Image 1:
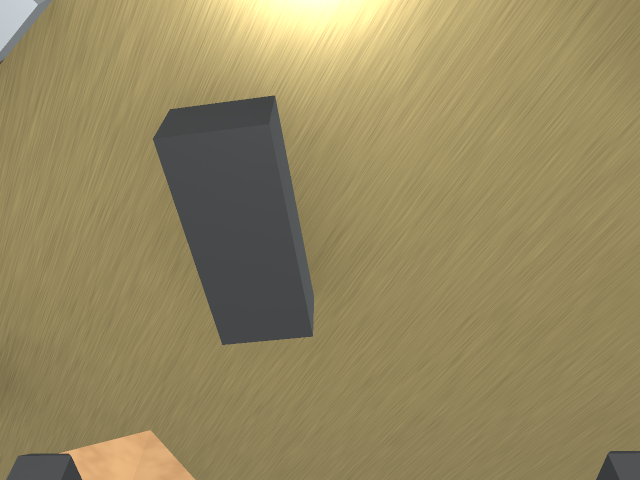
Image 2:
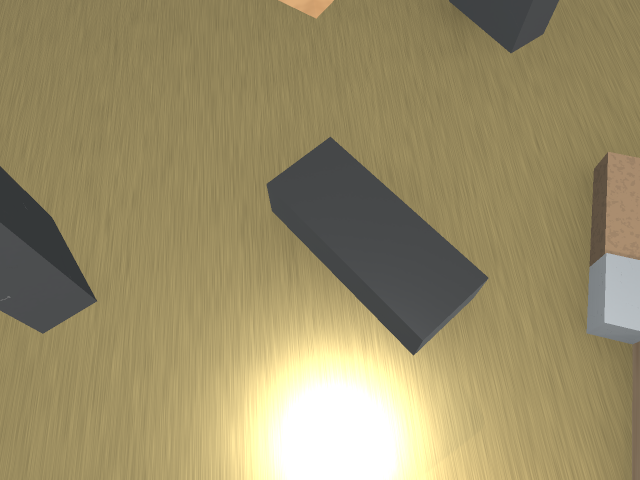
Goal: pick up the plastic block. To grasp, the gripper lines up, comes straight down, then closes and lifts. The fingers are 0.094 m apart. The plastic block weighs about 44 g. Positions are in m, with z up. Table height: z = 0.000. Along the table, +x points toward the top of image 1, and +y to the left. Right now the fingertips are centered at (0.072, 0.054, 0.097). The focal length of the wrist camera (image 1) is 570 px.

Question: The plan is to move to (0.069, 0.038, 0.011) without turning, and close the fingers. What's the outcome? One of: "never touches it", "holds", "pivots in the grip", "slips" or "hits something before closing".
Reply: hits something before closing

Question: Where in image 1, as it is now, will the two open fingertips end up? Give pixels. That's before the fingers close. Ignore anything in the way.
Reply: (236, 234) and (537, 230)

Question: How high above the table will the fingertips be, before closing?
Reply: 0.011 m

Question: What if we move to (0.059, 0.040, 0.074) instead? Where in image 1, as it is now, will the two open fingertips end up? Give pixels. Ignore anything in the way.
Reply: (192, 424) and (598, 422)

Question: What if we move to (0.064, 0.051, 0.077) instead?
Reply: (139, 417) and (560, 414)
